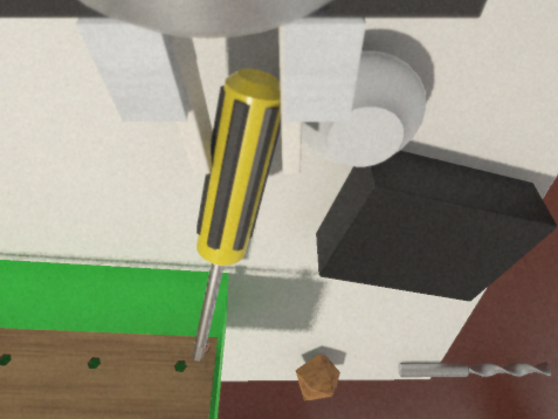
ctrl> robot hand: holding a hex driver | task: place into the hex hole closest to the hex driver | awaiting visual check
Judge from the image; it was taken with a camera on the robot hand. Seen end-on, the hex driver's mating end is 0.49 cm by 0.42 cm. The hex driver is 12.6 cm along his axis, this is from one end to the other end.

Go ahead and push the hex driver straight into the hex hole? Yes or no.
No. Swing the hex driver's tail end 10° to the left and 10° toward the viewer, pivoting on its tip. Shift the hex driver 7.6 mm to the left. Then guide it straight in.

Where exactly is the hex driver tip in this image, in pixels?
(197, 356)

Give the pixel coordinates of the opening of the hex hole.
(180, 366)

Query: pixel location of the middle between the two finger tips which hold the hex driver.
(247, 155)

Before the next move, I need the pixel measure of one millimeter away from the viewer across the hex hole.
2.2

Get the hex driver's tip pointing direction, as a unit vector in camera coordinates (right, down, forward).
[-0.24, 0.81, 0.53]

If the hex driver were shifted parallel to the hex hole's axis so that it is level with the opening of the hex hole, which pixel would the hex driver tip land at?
(198, 363)
